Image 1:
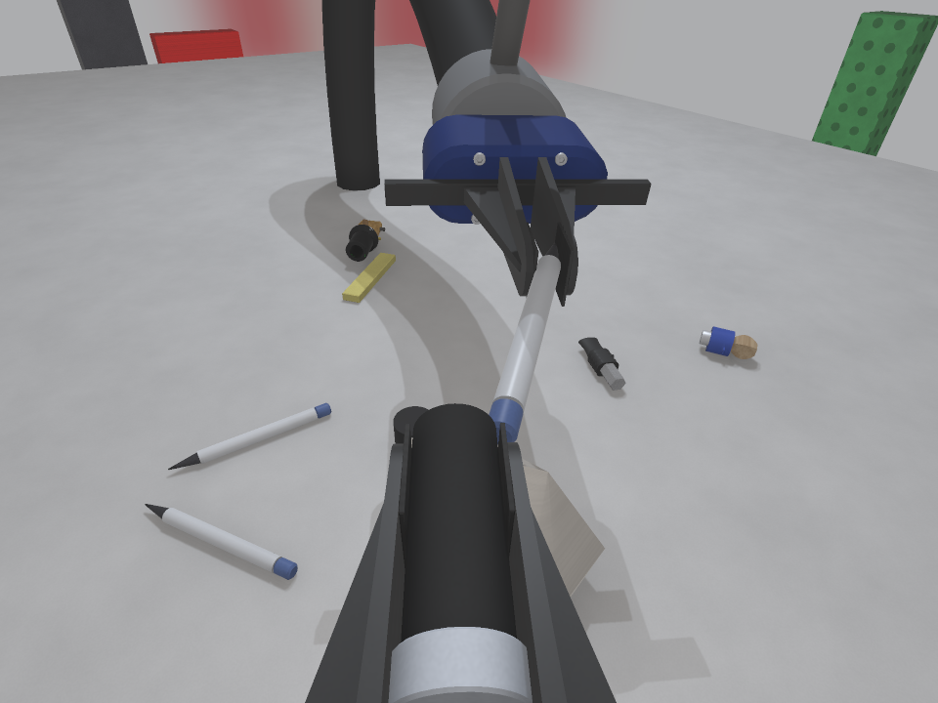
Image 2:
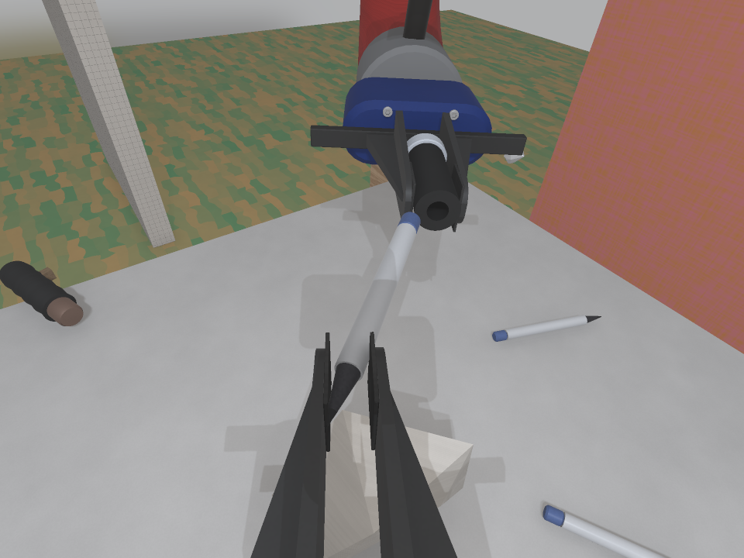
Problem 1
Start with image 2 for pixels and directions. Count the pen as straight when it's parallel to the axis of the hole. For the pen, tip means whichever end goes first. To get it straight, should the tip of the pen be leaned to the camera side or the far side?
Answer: Lean it 5.0° to the camera side.

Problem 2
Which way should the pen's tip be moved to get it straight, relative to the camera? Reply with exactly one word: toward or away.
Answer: toward

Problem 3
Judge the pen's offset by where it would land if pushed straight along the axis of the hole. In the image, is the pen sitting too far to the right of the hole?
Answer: No

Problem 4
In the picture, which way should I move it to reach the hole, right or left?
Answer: right

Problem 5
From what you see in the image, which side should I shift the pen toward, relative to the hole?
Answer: The right

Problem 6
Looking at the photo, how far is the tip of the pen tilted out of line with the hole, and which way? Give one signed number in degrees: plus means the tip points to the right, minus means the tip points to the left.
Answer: 16.1°
